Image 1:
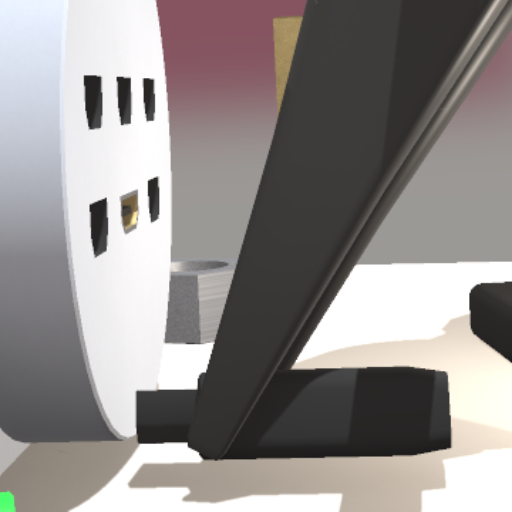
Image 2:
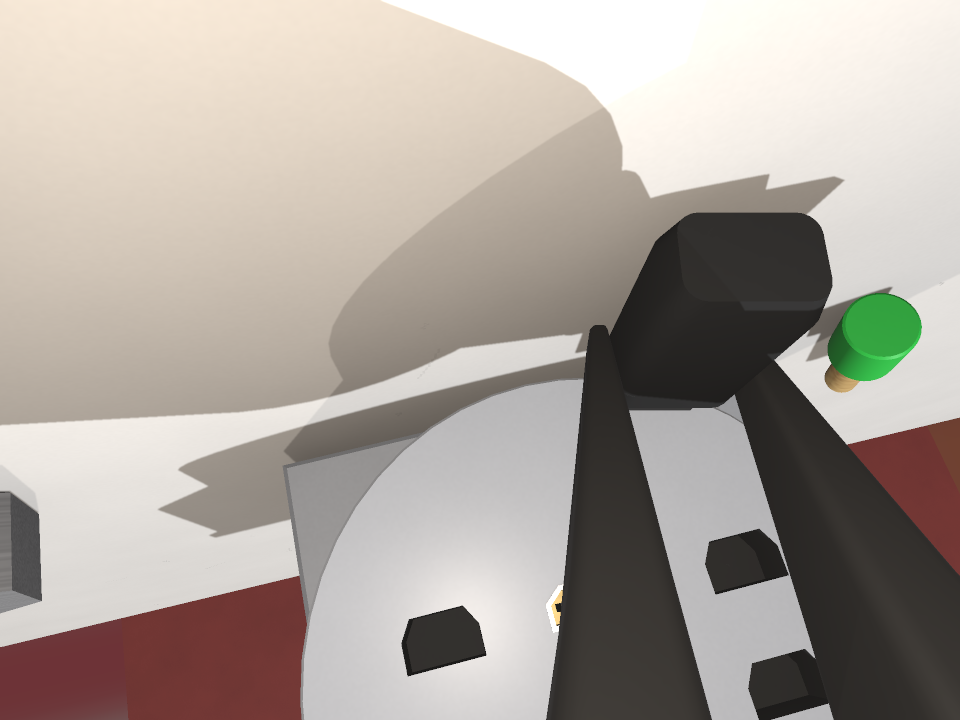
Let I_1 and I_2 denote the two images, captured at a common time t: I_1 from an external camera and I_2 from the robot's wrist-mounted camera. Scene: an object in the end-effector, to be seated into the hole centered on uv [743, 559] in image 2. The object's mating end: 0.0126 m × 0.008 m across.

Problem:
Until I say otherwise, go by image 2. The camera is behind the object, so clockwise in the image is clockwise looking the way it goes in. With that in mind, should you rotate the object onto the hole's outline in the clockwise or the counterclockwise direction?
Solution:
Rotate it in the counterclockwise direction.

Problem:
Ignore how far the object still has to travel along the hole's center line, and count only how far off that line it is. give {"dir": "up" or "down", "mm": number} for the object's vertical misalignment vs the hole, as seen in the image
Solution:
{"dir": "up", "mm": 28.5}

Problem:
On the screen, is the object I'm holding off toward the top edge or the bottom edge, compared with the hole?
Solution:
top
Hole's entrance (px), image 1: (99, 227)
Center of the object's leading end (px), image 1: (142, 417)
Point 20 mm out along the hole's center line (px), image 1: (228, 222)
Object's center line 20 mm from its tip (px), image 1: (267, 413)
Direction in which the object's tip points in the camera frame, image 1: [-0.99, 0.05, 0.09]
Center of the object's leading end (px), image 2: (650, 389)
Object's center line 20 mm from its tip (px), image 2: (683, 347)
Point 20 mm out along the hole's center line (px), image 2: (794, 547)
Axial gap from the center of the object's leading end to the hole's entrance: 0.41 cm
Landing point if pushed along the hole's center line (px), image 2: (645, 396)
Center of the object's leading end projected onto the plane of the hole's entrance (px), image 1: (117, 417)
